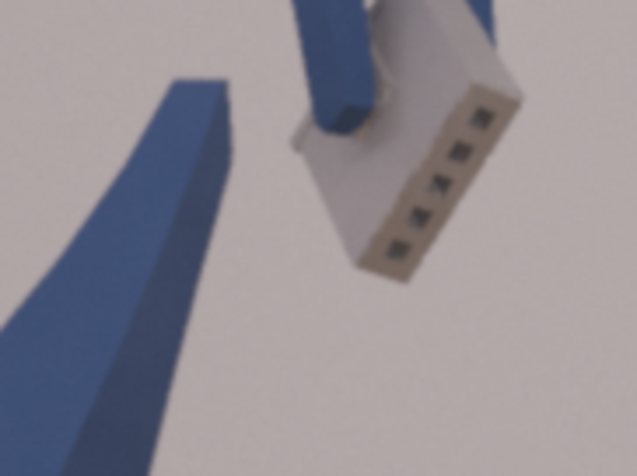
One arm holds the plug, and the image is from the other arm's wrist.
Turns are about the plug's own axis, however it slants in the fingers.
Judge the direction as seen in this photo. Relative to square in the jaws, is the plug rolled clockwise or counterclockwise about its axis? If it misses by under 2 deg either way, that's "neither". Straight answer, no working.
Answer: Clockwise
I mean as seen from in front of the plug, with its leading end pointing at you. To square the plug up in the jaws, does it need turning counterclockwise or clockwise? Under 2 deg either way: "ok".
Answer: Counterclockwise
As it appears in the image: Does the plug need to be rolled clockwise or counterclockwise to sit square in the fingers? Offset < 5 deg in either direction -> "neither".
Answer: Counterclockwise
